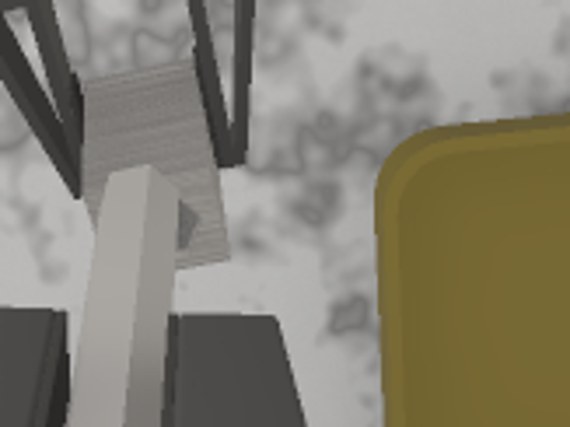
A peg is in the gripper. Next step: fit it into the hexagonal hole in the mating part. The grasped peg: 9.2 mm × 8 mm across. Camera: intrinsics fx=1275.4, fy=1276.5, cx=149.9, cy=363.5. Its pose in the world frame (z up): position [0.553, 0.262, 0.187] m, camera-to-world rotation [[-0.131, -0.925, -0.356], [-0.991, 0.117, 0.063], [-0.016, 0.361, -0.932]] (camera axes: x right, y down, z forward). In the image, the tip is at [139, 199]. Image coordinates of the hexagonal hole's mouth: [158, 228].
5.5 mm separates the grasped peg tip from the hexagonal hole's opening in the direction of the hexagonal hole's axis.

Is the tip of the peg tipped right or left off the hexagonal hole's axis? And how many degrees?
4 degrees right
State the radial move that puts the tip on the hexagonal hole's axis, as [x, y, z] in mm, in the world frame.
[-7.6, -1.3, -2.9]
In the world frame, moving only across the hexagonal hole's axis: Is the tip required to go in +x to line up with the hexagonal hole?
no
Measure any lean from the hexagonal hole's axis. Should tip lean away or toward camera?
toward
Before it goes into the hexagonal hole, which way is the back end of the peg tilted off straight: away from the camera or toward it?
The back end is tilted 7° toward the camera.
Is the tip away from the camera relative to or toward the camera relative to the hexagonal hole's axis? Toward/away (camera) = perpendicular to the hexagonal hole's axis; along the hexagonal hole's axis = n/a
toward
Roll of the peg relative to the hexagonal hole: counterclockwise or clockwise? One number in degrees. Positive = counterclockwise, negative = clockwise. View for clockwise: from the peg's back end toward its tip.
+3
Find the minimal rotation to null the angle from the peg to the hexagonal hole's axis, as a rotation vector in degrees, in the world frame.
[3, -7, 1]
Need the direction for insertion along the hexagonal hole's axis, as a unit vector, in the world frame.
[0.36, 0.00, -0.93]
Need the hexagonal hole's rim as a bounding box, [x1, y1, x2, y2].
[119, 195, 197, 259]
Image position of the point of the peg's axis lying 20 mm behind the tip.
[128, 295]
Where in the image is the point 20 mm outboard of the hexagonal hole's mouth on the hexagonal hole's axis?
[164, 338]
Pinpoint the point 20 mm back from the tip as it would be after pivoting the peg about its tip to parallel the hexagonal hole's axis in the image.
[144, 315]
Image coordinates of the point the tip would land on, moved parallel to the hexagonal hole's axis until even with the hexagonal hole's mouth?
[138, 172]
